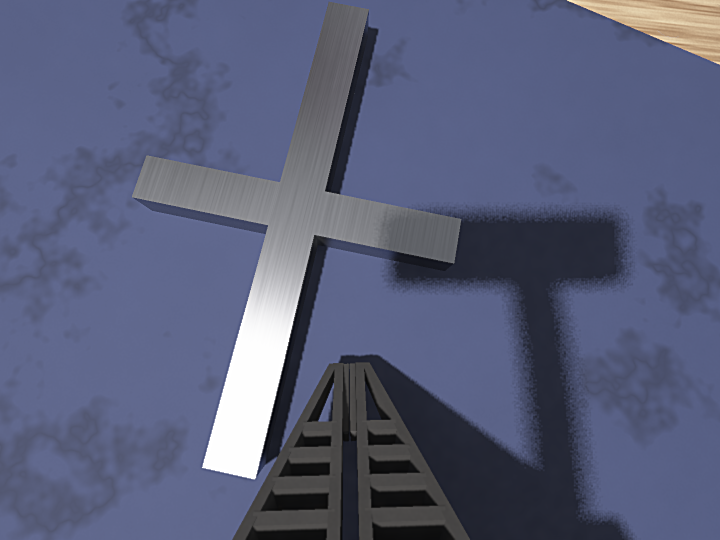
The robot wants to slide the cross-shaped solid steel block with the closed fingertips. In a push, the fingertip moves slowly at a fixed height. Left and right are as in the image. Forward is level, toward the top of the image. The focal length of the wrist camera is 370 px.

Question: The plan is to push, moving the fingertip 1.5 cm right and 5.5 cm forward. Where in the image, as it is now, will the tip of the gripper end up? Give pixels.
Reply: (396, 197)

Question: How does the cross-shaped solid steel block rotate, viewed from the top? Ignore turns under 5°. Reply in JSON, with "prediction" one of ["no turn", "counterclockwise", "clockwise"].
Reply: {"prediction": "counterclockwise"}

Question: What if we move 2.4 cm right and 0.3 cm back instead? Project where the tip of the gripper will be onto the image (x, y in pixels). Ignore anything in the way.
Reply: (430, 377)
